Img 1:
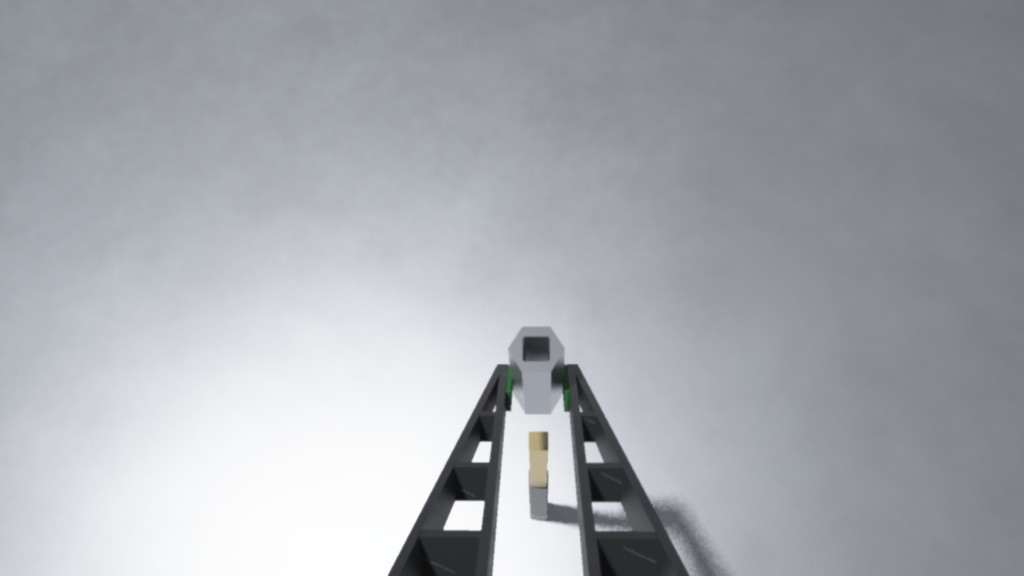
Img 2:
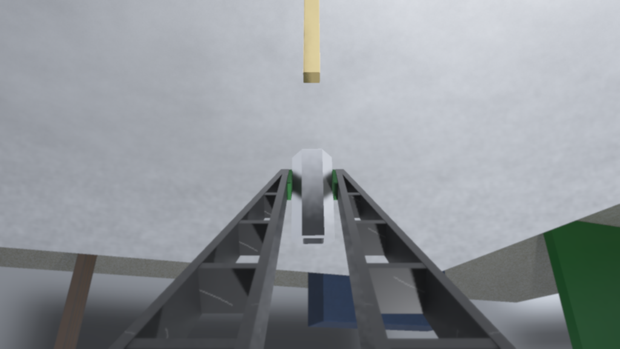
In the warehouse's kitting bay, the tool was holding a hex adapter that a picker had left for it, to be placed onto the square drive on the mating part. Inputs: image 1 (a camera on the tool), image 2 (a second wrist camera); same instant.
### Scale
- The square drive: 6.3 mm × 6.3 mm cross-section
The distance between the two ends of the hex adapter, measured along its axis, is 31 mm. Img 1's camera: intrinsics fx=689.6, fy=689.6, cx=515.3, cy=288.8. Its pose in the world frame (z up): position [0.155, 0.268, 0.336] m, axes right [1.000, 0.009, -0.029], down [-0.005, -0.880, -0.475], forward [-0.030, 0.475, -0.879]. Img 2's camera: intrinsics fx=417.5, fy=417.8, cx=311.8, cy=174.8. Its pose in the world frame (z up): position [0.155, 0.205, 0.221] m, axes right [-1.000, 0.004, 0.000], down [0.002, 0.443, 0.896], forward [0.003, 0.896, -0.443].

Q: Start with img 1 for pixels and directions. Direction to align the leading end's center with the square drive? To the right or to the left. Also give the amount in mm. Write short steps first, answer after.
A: Leading end at (538, 394), square drive at (538, 440)
Gap along the axis ≈ 31.9 mm
Pushed straight on, it lands at (538, 427)
Its miss has a component of 0.4 px to the left
Scale that way ≈ 3.08 px/mm
Offset = 0.4 / 3.08 = 0.1 mm
Final answer: 0.1 mm right
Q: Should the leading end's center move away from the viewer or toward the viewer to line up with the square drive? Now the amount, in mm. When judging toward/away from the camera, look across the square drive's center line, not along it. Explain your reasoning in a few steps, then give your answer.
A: Img 1: leading end at (538, 394), square drive at (538, 440)
Img 2: leading end at (311, 156), square drive at (311, 77)
Let g be the gap along the axis, d the offset away from img 1's camera, and s the offset to the right in img 1
s ≈ -0.1 mm
In img 1 it looks 13.0 mm out along the axis: 0.28 g + 0.96 d = 13.0
In img 2 it looks 27.5 mm out along the axis: 0.77 g + 0.64 d = 27.5
Solving: g = 32.3 mm, d = 4.1 mm
Final answer: 4.1 mm toward
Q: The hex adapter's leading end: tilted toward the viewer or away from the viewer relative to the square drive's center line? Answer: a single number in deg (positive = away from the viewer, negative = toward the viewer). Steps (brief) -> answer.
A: If it were straight, the hex adapter would be seen about 20° from end-on
It's seen about 21° from end-on
Its back end leans 21 - 20 = 1° away from the viewer, so its leading end points toward the viewer
Final answer: -1
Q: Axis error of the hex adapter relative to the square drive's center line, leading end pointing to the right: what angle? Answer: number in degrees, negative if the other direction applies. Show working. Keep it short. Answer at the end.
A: Leading end at (538, 394)
30 mm back along its center line: (536, 350)
If it were straight, that would be at (538, 352)
The difference has a component of 1.7 px to the left
At about 4.04 px/mm, that's 1.7 / 4.04 = 0.4 mm
Its back end leans asin(0.4 / 30) = 1° that way, so its leading end points to the right
Final answer: 1
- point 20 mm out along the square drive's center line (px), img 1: (538, 422)
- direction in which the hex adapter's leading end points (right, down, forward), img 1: [0.04, 0.49, 0.87]
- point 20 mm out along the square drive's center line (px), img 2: (311, 121)
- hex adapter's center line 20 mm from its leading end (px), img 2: (312, 209)
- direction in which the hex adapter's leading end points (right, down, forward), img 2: [-0.01, -0.91, 0.42]
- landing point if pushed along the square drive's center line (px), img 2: (311, 85)
